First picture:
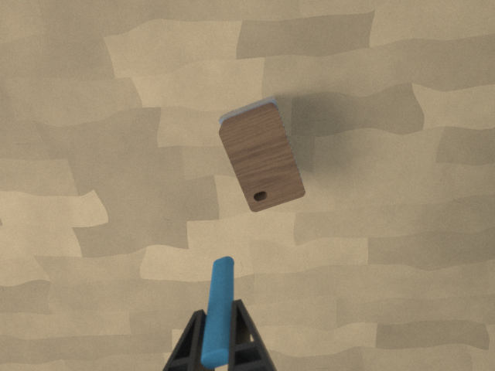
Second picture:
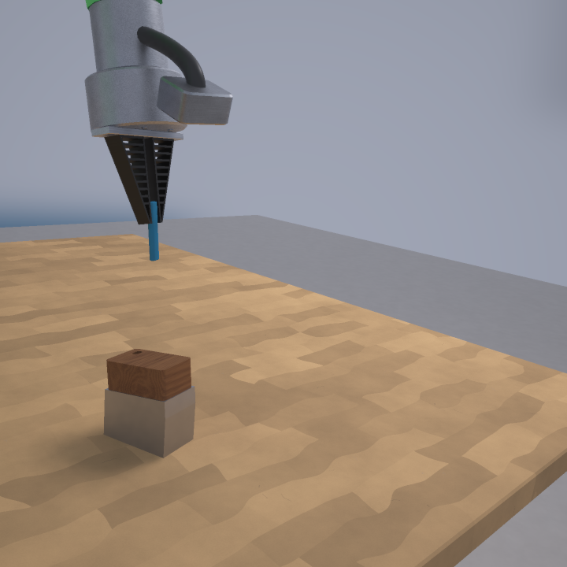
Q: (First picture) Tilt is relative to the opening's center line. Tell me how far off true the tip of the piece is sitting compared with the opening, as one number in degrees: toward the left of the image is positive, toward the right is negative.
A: 2°

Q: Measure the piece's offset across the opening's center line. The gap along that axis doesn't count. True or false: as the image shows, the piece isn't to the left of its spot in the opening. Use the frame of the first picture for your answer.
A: False

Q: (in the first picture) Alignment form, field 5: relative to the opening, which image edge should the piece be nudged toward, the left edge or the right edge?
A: Right edge

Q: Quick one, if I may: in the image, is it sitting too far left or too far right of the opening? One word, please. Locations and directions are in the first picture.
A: left

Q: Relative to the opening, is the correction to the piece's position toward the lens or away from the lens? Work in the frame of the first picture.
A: Away from the lens

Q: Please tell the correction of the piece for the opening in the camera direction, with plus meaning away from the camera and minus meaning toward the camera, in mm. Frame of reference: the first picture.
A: +5.5 mm

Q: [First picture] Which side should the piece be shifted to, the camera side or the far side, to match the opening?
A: The far side, 5.5 mm.

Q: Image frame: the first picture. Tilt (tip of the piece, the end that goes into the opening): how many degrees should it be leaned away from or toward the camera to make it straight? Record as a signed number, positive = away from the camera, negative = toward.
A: -5°

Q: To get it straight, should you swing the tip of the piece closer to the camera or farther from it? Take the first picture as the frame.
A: closer

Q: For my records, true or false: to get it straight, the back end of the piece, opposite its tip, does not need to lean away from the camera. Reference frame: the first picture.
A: False
